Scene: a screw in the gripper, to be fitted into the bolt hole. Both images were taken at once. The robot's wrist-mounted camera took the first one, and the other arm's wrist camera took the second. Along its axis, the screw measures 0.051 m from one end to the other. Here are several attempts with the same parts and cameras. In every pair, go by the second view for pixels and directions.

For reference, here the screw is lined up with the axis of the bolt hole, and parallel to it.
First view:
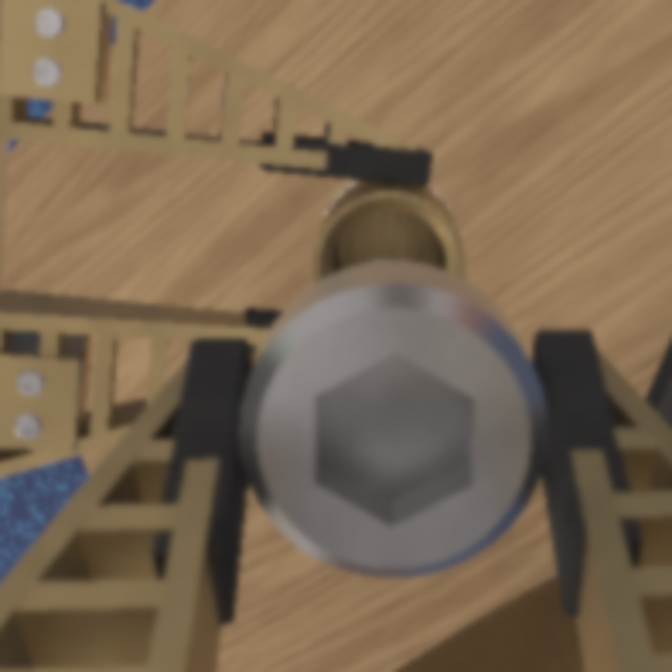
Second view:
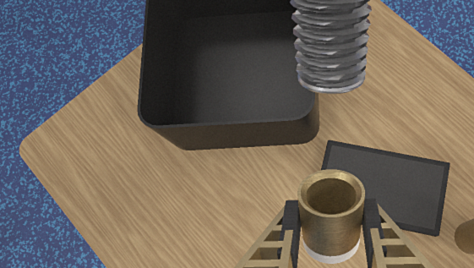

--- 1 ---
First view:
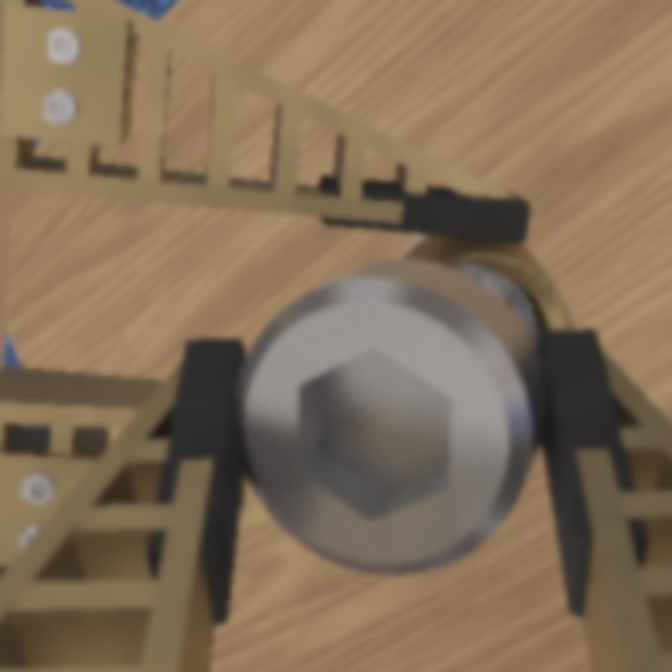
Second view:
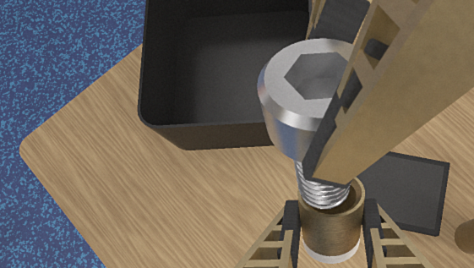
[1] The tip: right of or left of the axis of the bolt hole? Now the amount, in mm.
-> Left, 3 mm

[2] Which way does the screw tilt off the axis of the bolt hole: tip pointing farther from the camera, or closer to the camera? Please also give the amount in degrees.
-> Farther, 14.7 deg

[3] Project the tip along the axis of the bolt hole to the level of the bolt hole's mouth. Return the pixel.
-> (324, 196)

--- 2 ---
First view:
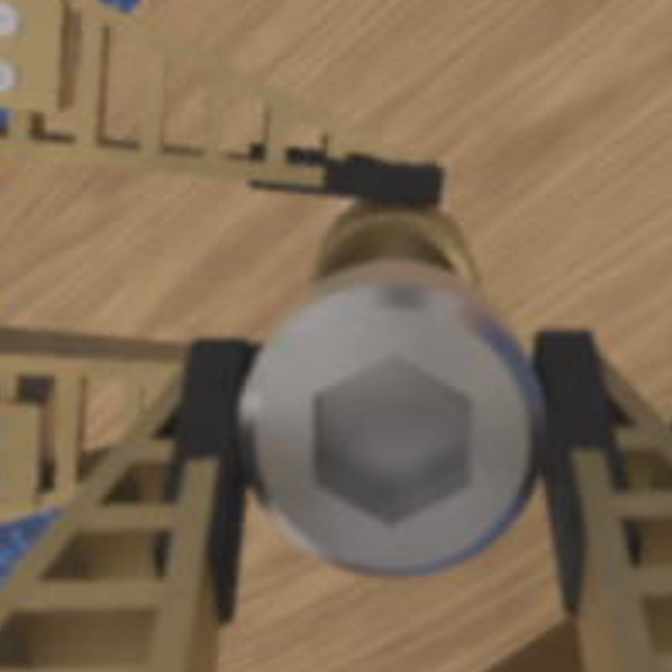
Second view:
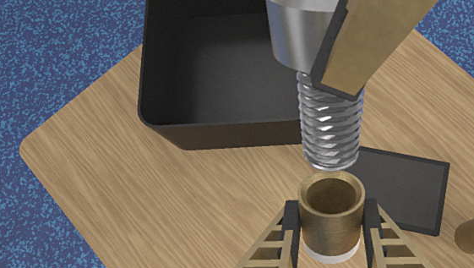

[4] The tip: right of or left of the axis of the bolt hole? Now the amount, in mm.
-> 0 mm

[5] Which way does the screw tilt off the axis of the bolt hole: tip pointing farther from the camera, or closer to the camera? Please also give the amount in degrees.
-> Farther, 1.1 deg

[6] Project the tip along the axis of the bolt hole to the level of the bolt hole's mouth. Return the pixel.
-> (331, 191)
